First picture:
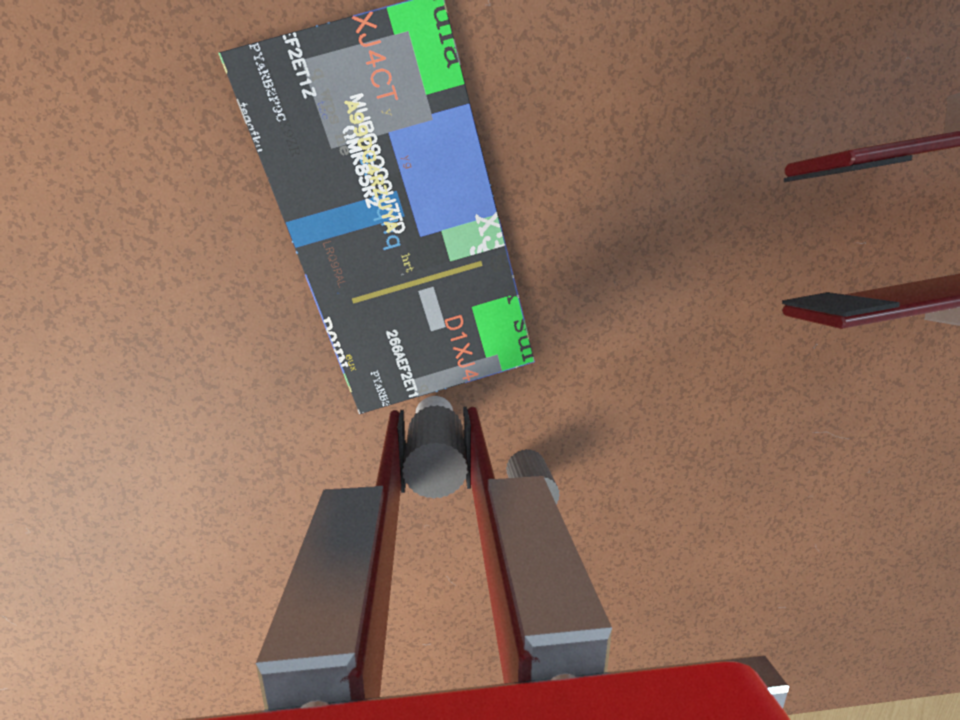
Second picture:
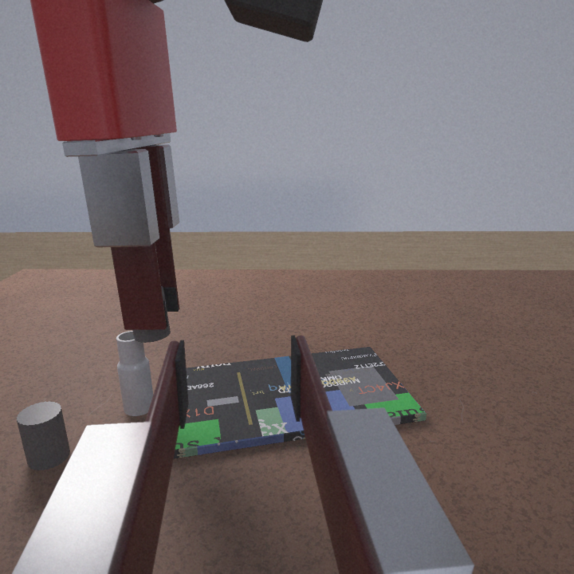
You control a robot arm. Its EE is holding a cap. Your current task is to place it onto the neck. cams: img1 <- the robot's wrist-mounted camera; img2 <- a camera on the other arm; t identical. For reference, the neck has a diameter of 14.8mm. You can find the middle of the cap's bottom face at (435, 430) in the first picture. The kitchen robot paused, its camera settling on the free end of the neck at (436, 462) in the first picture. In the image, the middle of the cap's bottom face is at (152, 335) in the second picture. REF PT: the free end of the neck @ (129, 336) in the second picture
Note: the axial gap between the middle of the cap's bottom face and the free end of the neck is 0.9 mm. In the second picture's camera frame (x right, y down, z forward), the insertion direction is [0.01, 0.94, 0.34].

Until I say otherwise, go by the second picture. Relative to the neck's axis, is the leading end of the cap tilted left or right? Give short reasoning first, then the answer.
Leading end at (152, 335)
10 mm back along its center line: (149, 319)
If it were straight, that would be at (150, 319)
The difference has a component of 0.9 px left
At about 1.8 px/mm, that's 0.9 / 1.8 = 0.5 mm
Its tail end leans asin(0.5 / 10) = 3° that way, so its leading end points right
Answer: Right
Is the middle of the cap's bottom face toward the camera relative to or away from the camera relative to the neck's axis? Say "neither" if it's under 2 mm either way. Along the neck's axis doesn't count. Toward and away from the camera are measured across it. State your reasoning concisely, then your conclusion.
The second picture: leading end at (152, 335), neck at (129, 336)
The first picture: leading end at (435, 430), neck at (436, 462)
Let g be the gap along the axis, d the offset away from the second picture's camera, and s the offset to the right in the second picture
s ≈ 13.0 mm
In the second picture it looks -1.6 mm out along the axis: 0.91 g + 0.41 d - 0.01 s = -1.6
In the first picture it looks 0.2 mm across the axis (right is positive): -0.93 d - 0.38 s = 0.2
Solving: g = 0.9 mm, d = -5.5 mm
Answer: Toward
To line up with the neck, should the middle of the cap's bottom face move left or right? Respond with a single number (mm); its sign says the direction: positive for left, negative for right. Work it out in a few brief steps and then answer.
Leading end at (152, 335), neck at (129, 336)
Gap along the axis ≈ 0.9 mm
Pushed straight on, it lands at (152, 336)
Its miss has a component of 23.1 px right
Scale that way ≈ 1.78 px/mm
Offset = 23.1 / 1.78 = 13.0 mm
Answer: 13.0
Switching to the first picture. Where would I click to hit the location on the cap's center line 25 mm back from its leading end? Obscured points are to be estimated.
(435, 466)
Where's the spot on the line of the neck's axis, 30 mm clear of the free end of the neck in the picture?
(437, 507)
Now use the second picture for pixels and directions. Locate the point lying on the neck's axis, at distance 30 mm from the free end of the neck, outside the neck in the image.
(122, 288)
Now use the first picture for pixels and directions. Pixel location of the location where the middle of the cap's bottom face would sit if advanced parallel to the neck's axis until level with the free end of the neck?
(435, 429)
